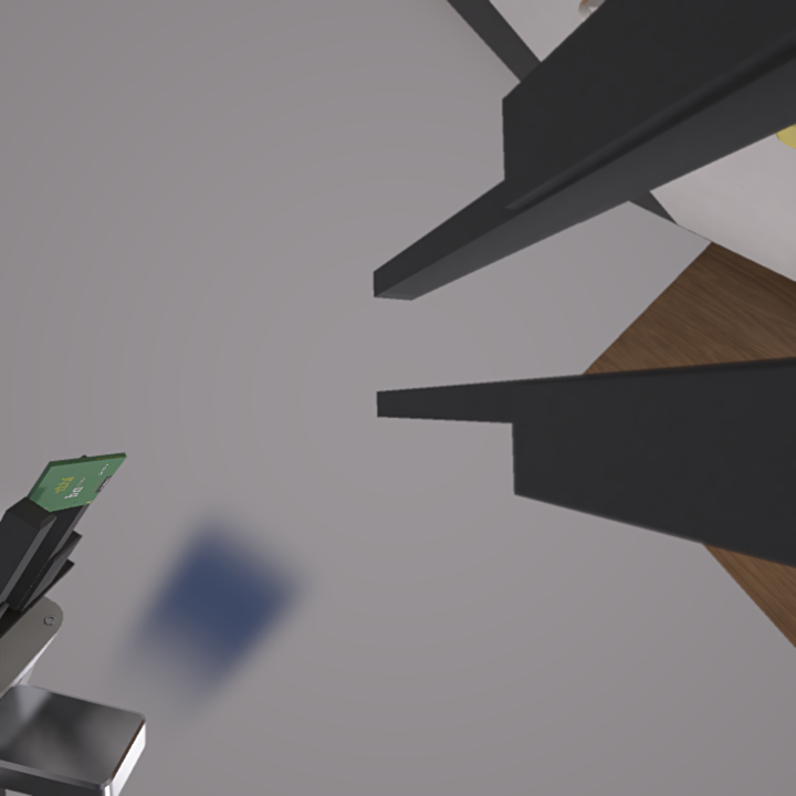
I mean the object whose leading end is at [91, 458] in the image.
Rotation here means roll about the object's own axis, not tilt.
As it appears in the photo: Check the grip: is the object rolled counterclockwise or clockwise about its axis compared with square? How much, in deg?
clockwise, 31°

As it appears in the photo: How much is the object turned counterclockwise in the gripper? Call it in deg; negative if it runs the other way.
-31

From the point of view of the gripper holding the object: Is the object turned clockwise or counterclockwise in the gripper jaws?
counterclockwise

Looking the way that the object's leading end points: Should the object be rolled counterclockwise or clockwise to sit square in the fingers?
clockwise
